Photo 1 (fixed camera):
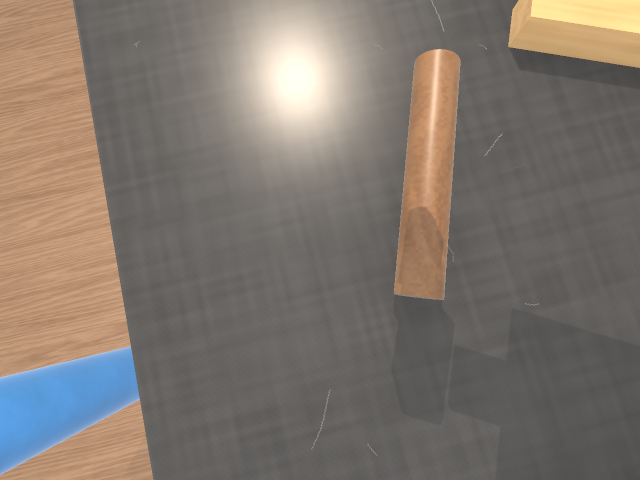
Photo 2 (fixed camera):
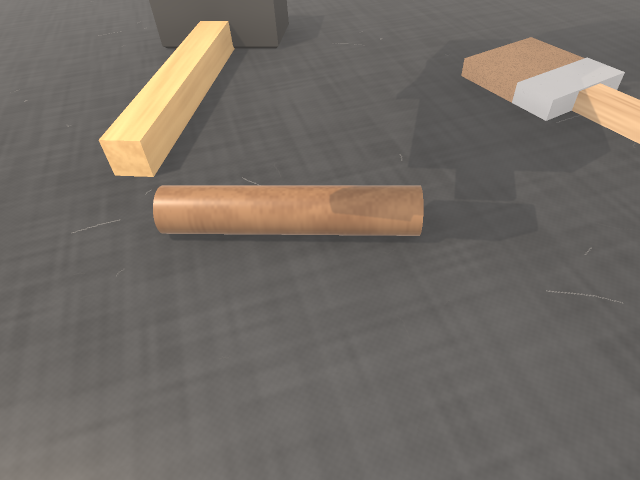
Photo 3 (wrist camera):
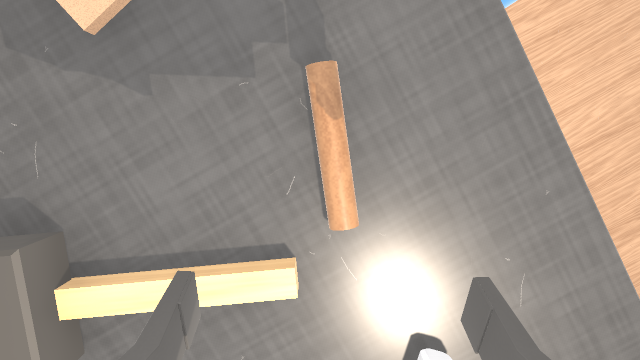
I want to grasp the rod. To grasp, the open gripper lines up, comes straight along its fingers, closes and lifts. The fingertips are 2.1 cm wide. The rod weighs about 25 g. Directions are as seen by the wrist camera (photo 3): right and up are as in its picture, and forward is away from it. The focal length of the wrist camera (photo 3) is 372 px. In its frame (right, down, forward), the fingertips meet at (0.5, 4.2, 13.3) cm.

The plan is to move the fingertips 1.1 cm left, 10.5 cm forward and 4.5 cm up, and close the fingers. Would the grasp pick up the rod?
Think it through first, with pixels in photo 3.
Open fingertips: (234, 172) and (384, 177)
Their height above the table: 3.3 cm
Way in: clear.
Between the pads: nothing. They close 0.9 cm short of it.
Answer: No

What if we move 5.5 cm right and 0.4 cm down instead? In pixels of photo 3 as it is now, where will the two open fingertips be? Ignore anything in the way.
(353, 306) and (618, 311)

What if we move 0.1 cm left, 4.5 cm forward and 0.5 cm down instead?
(227, 275) and (427, 279)

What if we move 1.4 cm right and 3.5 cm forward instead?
(255, 270) and (467, 274)

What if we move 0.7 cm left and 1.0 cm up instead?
(177, 264) and (445, 270)

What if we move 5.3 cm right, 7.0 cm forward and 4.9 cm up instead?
(339, 164) and (513, 169)

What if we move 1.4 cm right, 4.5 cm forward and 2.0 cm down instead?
(257, 307) and (457, 311)

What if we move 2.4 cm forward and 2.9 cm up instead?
(217, 206) and (443, 212)

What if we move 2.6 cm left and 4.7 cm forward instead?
(175, 264) and (374, 268)
